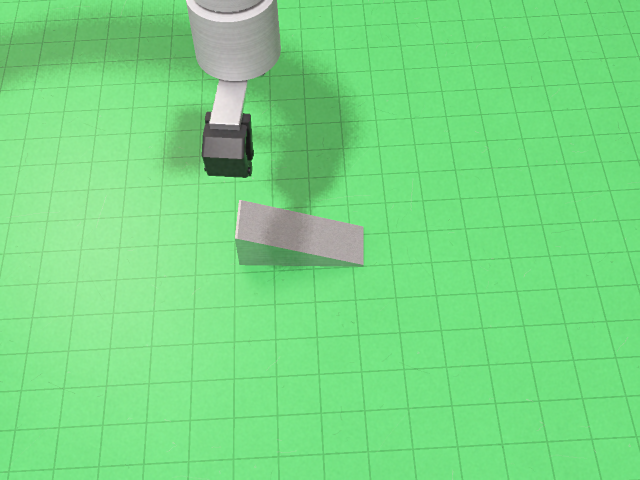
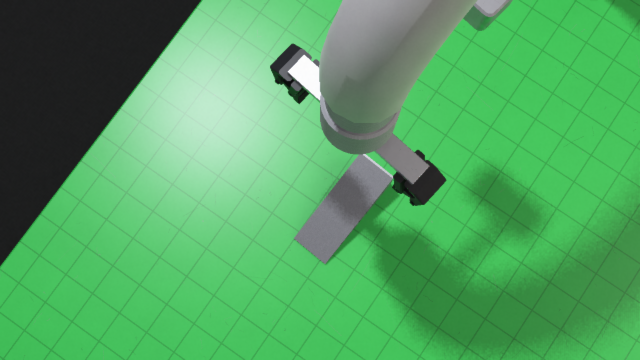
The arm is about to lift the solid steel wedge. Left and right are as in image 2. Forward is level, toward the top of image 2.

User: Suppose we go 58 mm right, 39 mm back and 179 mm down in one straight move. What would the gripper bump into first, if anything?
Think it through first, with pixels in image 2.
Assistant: Path of the gripper's tip: (354, 135) to (404, 212)
Height above the table: 190 mm to 12 mm
After 163 mm, a finger hits the solid steel wedge at (363, 155).
Answer: The solid steel wedge
